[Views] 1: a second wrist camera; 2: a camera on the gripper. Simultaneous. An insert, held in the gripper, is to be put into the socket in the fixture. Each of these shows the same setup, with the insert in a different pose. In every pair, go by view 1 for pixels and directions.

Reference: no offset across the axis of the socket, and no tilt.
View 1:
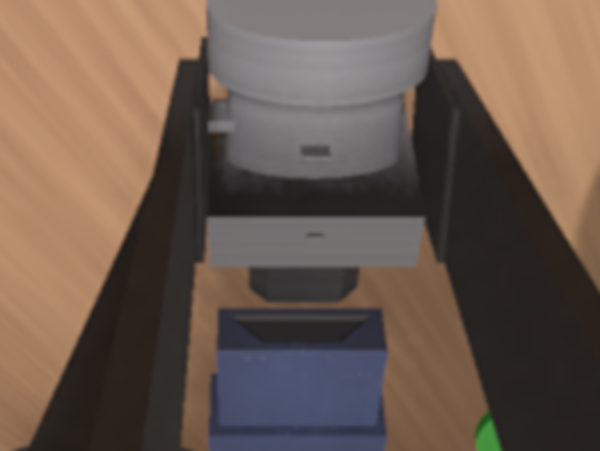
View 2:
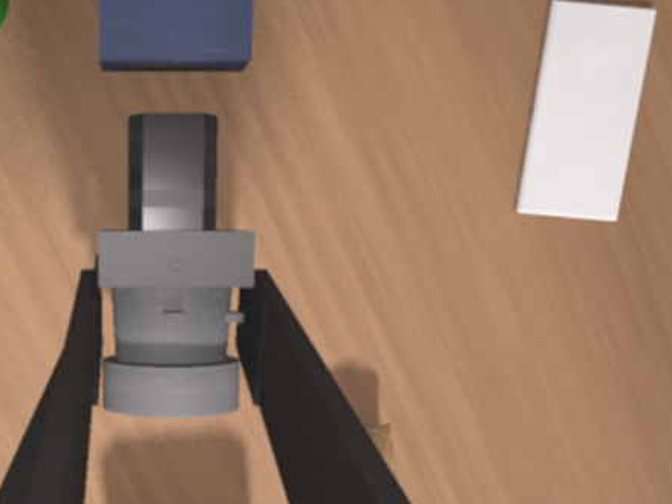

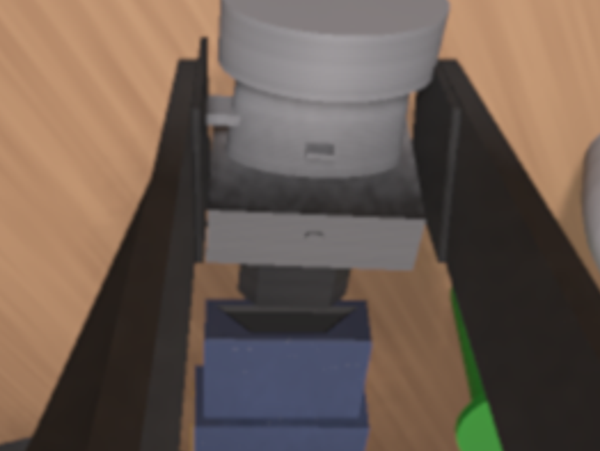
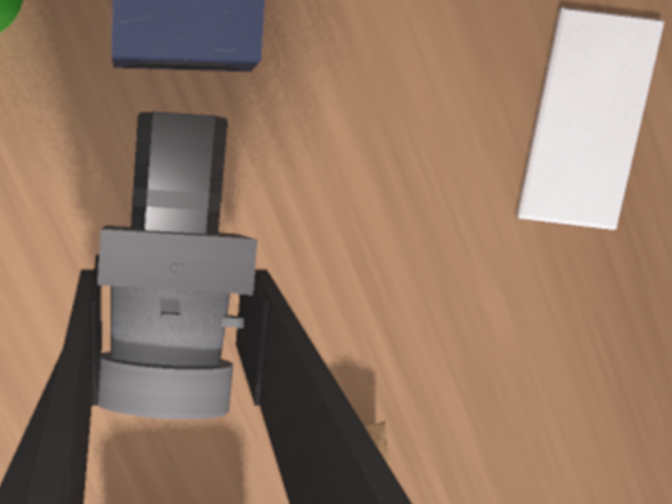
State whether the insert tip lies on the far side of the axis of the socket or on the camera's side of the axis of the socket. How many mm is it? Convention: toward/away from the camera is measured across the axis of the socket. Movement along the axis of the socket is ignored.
Camera's side, 3.9 mm
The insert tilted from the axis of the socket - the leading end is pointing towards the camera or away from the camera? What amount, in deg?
Towards, 1 degree
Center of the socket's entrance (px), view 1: (287, 319)

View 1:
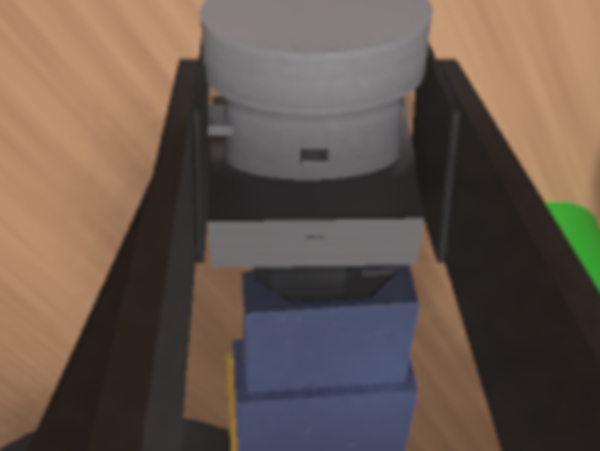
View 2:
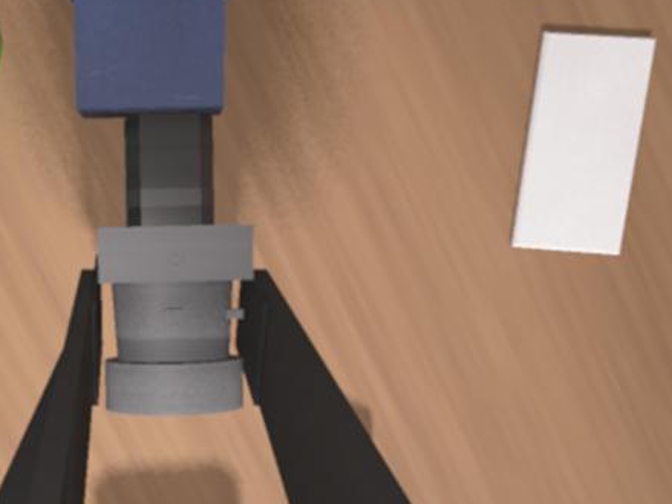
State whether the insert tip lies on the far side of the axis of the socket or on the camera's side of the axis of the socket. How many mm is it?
Camera's side, 0.7 mm
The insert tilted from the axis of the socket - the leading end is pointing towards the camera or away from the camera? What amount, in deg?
Away, 2 degrees
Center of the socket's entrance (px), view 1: (329, 286)
